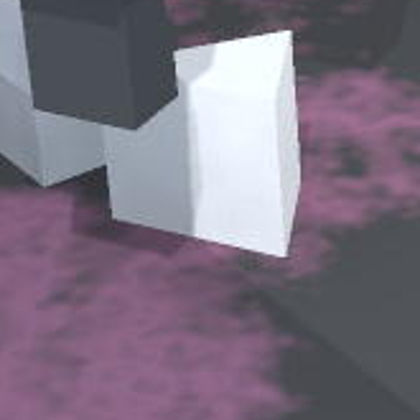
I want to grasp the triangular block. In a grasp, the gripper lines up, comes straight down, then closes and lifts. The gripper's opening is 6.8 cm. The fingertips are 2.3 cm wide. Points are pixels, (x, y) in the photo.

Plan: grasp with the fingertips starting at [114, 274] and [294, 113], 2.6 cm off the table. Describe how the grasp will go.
A finger hits the triangular block on the way in.
